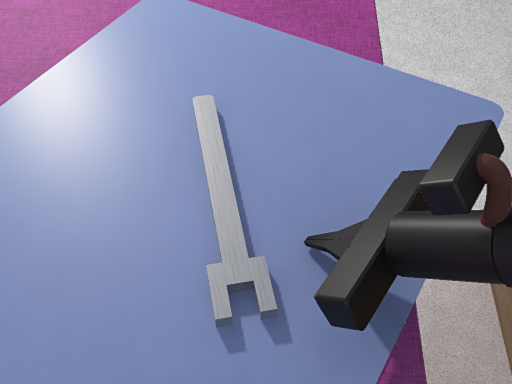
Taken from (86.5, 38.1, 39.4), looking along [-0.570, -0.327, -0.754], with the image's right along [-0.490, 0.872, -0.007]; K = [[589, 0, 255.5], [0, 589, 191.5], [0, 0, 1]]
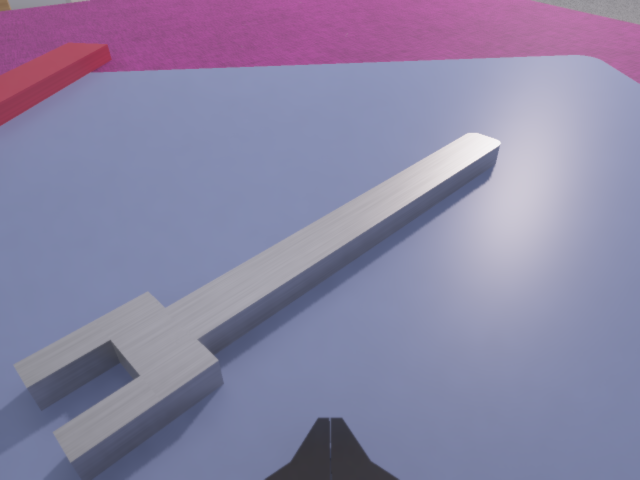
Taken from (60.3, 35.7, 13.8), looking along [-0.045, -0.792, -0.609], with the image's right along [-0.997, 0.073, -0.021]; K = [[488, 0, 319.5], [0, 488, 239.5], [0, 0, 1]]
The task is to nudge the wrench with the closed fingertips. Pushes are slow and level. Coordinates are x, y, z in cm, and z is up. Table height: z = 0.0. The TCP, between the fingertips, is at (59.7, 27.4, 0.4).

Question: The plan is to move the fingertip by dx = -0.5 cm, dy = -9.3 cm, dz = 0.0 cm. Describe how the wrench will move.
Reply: It slides along with almost no turn.
